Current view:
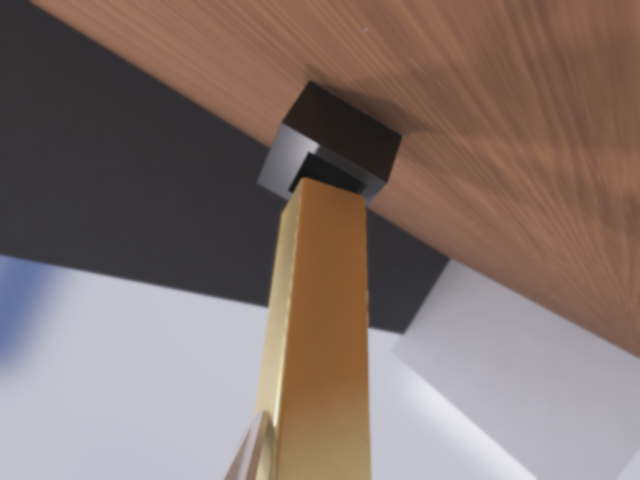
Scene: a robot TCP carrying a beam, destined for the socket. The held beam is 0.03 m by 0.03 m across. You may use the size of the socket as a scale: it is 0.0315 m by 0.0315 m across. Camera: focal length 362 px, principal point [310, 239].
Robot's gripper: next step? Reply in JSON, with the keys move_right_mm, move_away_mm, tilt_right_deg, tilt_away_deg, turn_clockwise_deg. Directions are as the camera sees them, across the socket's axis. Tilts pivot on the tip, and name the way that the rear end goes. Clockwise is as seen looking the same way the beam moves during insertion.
{"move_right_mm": -2.3, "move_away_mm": 3.2, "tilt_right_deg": -16, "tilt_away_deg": 2, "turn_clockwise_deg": 0}

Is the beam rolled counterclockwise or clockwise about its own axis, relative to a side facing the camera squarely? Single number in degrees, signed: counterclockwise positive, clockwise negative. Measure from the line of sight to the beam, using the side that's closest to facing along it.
-21

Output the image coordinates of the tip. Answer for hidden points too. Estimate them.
[321, 207]

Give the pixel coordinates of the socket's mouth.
[325, 188]

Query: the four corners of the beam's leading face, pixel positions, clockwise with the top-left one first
[302, 176], [366, 197], [337, 233], [280, 216]

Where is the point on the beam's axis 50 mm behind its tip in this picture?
[315, 309]

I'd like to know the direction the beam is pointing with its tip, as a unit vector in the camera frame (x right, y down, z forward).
[0.07, -0.82, 0.56]

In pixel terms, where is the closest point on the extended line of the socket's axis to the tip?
[315, 209]

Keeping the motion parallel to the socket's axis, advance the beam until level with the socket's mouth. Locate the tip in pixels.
[331, 186]

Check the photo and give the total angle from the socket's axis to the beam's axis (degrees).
16°
